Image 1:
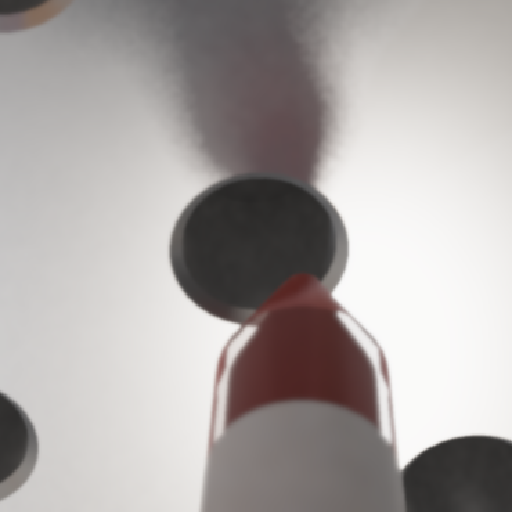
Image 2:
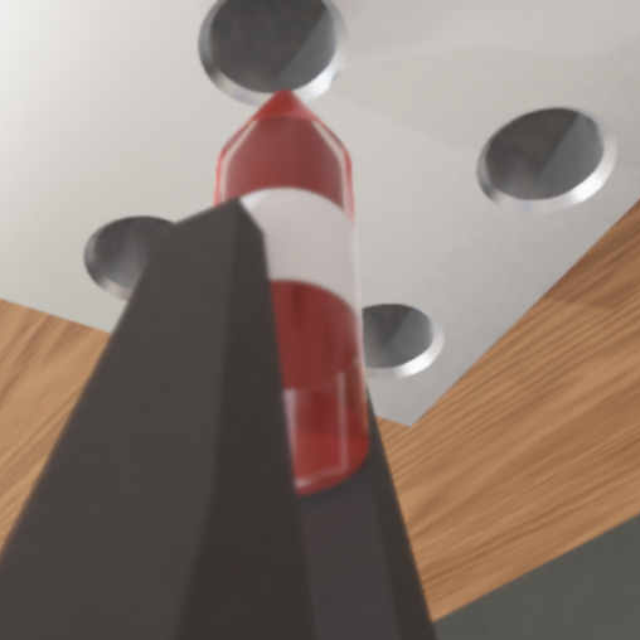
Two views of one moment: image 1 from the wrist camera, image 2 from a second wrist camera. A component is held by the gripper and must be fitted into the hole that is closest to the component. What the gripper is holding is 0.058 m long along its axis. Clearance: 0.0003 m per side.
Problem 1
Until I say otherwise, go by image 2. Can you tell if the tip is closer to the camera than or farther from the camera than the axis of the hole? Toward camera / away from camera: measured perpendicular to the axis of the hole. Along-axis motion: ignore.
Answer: farther
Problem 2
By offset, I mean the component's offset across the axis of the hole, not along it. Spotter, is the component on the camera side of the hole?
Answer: No
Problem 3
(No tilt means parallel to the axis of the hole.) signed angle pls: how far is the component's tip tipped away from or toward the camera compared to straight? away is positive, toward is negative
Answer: +3°
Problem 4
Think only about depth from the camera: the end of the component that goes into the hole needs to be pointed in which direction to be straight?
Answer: Toward the camera
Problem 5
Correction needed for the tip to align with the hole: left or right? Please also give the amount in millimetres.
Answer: left, 1 mm
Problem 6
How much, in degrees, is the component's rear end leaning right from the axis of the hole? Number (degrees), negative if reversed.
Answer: -1
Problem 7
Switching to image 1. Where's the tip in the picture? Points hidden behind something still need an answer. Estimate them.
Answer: (303, 290)
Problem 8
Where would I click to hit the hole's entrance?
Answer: (259, 252)
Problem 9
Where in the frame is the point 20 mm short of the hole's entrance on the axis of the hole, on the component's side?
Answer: (265, 364)
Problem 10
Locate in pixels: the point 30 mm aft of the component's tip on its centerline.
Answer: (302, 490)
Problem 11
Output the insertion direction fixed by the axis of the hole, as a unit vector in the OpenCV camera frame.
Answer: [-0.05, -0.43, 0.90]
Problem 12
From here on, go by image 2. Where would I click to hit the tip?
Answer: (284, 103)
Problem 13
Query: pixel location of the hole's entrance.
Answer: (273, 46)
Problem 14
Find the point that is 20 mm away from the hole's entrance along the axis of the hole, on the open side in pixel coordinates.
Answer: (275, 143)
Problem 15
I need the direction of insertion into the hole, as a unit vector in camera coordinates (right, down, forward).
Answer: [0.01, -0.76, 0.64]
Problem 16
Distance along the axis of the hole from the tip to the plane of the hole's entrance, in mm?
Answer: 7 mm
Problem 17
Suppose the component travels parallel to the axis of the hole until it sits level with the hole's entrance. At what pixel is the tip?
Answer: (283, 73)
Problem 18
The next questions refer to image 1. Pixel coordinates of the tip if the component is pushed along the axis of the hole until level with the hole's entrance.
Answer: (299, 256)
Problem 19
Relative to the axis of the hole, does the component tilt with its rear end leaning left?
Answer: yes
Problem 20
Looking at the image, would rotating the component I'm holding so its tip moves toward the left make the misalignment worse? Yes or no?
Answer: No
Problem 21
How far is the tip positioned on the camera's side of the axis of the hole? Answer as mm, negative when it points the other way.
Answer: -1
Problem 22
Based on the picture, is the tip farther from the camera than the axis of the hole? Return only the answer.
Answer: yes
